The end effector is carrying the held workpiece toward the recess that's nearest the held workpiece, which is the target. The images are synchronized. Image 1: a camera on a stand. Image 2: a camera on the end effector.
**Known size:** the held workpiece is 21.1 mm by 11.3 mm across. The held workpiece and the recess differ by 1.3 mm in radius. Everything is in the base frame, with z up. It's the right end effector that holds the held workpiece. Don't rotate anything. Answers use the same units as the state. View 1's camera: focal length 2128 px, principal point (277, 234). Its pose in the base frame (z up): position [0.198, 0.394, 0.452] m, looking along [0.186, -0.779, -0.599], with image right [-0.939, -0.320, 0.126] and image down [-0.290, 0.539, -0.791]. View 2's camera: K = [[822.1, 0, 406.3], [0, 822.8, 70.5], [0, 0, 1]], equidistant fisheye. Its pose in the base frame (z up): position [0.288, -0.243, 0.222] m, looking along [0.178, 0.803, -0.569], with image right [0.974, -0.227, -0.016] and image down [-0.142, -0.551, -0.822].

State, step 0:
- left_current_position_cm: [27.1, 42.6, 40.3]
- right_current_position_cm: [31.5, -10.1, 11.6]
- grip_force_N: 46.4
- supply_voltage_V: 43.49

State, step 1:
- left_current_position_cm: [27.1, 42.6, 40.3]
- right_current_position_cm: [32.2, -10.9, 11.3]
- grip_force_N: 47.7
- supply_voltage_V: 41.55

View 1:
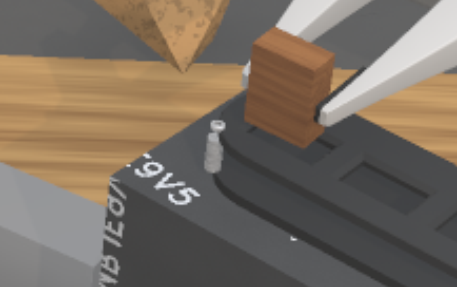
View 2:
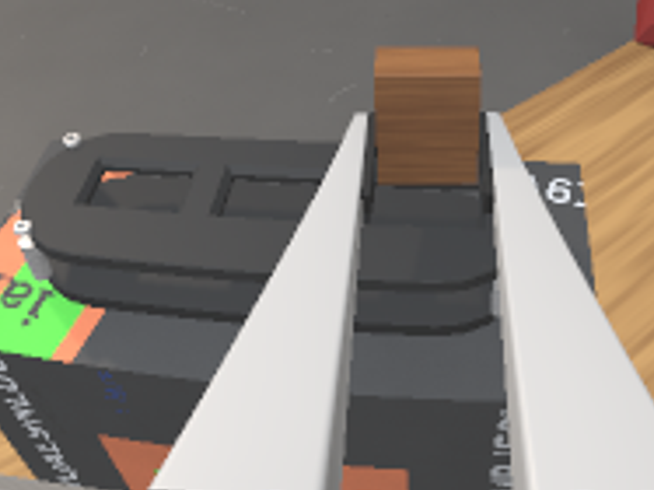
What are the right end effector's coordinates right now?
[32.2, -10.9, 11.3]
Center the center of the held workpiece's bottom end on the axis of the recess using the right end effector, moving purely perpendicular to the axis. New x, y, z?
[32.0, -11.3, 11.3]
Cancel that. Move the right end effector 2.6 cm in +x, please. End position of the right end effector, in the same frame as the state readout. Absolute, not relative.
[34.8, -10.9, 11.3]
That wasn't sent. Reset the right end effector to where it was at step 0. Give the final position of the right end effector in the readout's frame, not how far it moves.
[31.5, -10.1, 11.6]
